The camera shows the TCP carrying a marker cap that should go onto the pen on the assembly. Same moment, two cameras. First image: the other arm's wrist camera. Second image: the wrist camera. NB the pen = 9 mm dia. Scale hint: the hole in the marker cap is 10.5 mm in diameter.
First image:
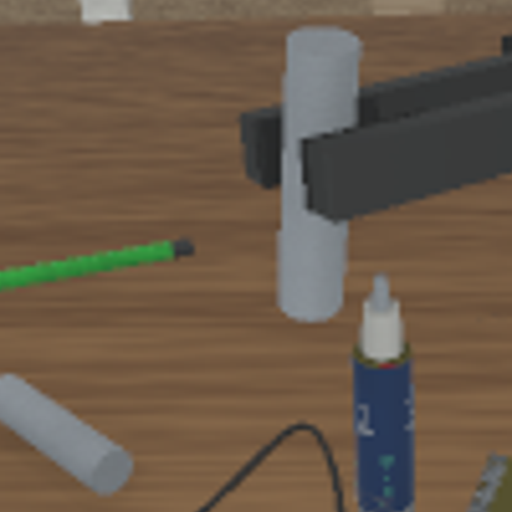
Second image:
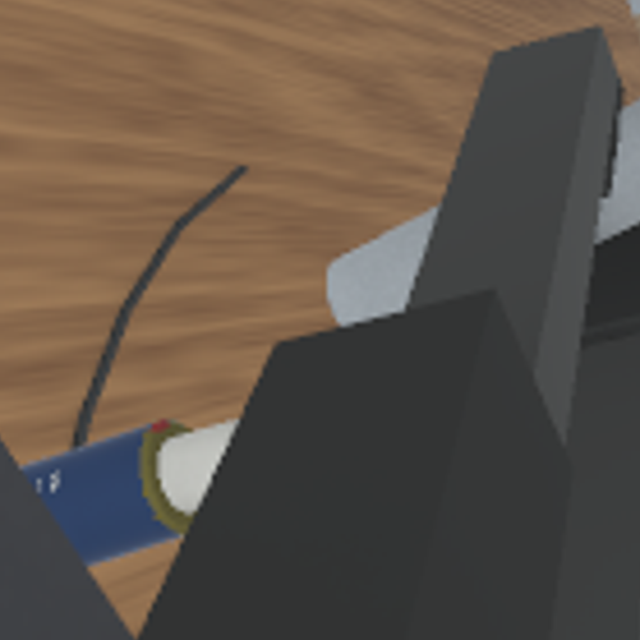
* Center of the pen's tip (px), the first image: (380, 276)
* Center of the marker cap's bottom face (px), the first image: (310, 302)
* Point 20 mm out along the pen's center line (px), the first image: (378, 191)
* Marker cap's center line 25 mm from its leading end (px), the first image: (315, 198)
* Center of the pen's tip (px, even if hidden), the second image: (324, 428)
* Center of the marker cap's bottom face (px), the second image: (359, 306)
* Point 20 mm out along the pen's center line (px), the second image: (483, 376)
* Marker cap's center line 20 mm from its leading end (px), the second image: (491, 237)
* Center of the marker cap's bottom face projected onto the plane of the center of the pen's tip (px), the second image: (348, 310)
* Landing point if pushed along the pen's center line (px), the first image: (310, 308)

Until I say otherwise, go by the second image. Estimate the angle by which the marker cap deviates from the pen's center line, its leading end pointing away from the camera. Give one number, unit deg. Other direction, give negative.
5

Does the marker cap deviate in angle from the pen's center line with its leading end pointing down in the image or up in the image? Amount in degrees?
8° down

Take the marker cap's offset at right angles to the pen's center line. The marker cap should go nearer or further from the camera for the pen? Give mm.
Nearer, 15 mm.

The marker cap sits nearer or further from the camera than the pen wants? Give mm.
Further, 15 mm.

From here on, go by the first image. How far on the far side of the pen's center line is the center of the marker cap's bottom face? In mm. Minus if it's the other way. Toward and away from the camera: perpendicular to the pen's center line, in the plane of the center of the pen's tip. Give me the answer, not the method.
-13

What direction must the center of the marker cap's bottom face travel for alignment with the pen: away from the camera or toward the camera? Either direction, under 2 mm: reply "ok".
Away

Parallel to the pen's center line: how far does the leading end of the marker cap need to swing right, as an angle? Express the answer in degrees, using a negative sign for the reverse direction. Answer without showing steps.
5

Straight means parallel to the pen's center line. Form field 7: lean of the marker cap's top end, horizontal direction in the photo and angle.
Right, 5°
